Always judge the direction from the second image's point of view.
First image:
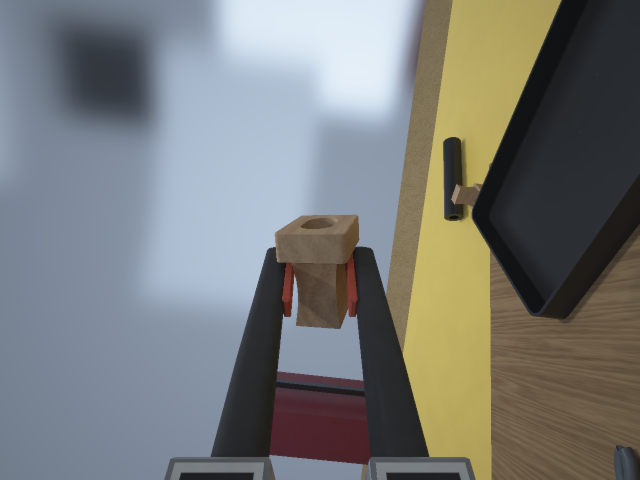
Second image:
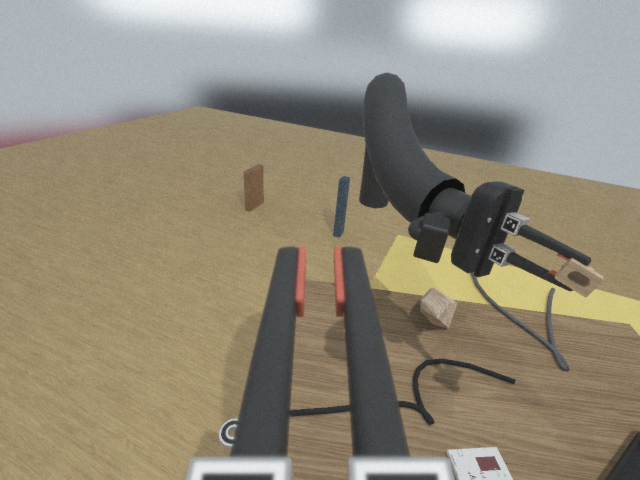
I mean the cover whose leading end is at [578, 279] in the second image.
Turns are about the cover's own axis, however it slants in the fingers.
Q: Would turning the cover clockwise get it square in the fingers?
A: no
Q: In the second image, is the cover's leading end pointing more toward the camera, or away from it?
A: toward
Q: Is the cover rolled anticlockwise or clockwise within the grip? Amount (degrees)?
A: 14° clockwise
